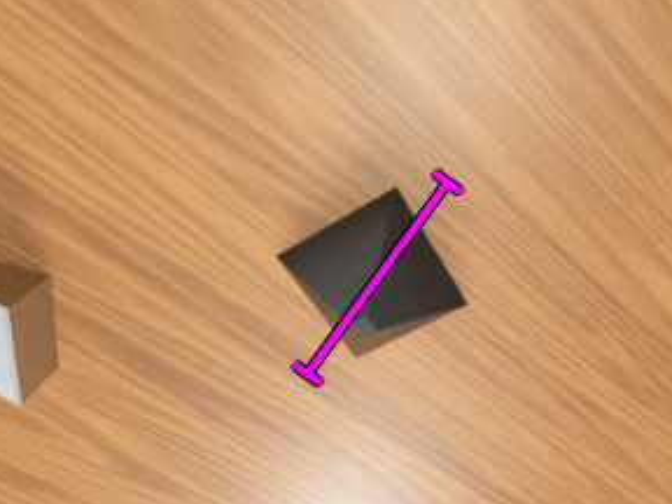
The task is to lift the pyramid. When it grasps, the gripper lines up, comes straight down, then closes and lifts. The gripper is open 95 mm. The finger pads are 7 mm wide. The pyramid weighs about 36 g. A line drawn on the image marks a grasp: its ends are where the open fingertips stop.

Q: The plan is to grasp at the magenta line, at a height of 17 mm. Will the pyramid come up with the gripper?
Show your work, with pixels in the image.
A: Open fingertips: [307, 373] and [447, 182]
Way in: clear.
The fingers overlap it by 18 mm from their tips.
They meet a corner or a slope.
That's too steep for friction to hold.
Answer: No.
